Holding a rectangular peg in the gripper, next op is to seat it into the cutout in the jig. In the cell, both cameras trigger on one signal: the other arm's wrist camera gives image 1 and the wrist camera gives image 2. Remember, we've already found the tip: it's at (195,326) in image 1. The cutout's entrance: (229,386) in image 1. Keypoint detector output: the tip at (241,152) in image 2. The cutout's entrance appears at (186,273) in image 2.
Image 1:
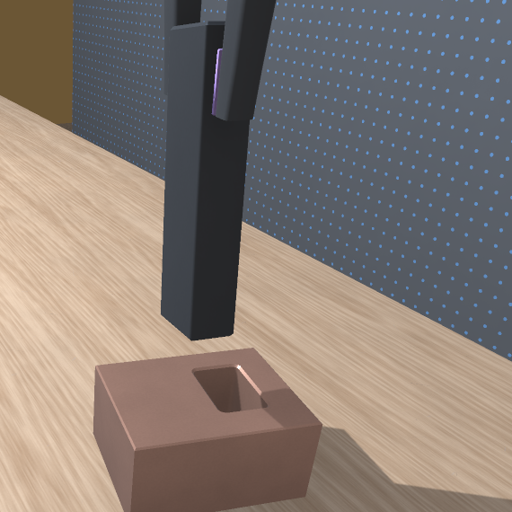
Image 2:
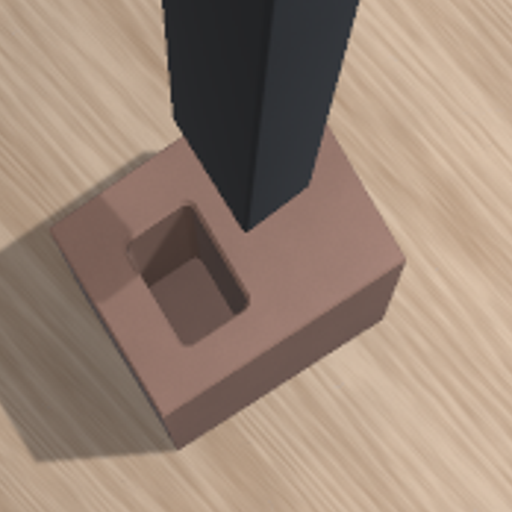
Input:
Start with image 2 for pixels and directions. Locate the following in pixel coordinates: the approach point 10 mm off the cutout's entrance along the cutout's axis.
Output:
(182,254)
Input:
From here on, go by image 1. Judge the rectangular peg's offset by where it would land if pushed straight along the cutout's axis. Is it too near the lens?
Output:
Yes
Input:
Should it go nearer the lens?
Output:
No
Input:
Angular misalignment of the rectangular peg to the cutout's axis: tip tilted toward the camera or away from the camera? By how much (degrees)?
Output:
Toward, 6.7 deg
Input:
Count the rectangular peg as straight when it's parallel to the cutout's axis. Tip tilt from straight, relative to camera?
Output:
6.7° toward the camera.
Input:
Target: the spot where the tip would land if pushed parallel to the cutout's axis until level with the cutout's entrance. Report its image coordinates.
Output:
(187,393)
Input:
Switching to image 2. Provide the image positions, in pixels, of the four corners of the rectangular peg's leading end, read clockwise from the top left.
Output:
(178,120), (237,73), (304,184), (246,228)
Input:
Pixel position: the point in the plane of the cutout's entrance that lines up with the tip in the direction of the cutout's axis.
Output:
(244,230)
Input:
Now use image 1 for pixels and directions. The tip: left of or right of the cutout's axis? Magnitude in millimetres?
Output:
Left, 16.5 mm
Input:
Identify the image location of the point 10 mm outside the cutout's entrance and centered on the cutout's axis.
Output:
(232,366)
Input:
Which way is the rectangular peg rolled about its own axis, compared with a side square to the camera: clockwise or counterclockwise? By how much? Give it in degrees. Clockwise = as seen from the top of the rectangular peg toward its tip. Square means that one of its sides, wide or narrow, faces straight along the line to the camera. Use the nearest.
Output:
Counterclockwise, 26.6 deg
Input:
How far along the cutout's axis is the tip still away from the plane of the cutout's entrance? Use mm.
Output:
31.7 mm
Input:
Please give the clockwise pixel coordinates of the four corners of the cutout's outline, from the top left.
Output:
(192,369), (236,364), (270,405), (221,411)
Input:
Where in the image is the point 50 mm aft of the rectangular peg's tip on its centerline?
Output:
(202,197)
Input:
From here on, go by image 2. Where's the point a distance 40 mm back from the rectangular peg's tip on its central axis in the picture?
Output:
(251,25)
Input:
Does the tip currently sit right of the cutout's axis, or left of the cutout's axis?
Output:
Right
